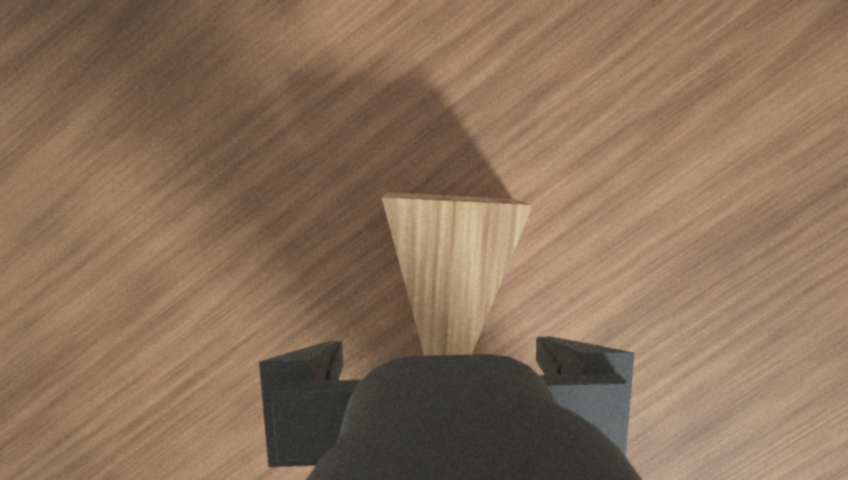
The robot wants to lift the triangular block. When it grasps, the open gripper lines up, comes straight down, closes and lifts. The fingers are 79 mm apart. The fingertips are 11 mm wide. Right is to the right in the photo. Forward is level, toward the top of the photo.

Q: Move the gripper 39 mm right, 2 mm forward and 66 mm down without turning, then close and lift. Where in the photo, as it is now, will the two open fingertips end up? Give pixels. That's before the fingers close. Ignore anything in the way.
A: (431, 296) and (569, 293)

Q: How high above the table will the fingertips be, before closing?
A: 16 mm

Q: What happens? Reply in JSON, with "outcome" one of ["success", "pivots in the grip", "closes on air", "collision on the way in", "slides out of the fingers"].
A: {"outcome": "collision on the way in"}

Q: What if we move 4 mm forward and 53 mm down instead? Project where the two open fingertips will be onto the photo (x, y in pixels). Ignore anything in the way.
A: (359, 302) and (506, 299)

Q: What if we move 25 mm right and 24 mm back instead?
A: (405, 405) and (591, 400)

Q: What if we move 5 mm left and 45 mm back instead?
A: (334, 452) and (518, 446)

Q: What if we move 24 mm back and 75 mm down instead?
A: (365, 334) and (497, 331)
